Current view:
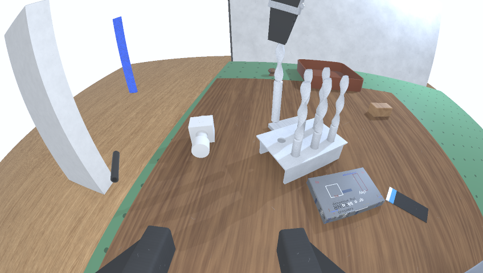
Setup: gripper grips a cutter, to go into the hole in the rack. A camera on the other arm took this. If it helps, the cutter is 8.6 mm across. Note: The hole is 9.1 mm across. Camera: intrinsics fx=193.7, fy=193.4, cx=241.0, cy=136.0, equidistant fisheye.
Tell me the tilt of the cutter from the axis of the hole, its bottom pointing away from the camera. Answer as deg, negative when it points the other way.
-5
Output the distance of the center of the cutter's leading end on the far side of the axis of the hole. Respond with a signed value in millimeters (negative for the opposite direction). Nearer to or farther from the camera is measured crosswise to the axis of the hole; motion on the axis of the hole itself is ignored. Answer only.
10.5
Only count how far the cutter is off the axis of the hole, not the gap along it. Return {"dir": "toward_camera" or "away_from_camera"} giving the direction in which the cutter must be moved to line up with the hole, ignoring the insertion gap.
{"dir": "toward_camera"}
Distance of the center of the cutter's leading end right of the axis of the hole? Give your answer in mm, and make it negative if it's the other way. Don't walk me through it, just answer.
-8.5
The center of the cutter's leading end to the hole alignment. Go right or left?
right
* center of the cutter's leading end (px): (275, 121)
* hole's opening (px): (281, 140)
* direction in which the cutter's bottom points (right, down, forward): [0.00, 0.85, 0.53]
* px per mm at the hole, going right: 1.0
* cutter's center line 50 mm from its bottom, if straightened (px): (277, 75)
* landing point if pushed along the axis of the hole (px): (274, 133)
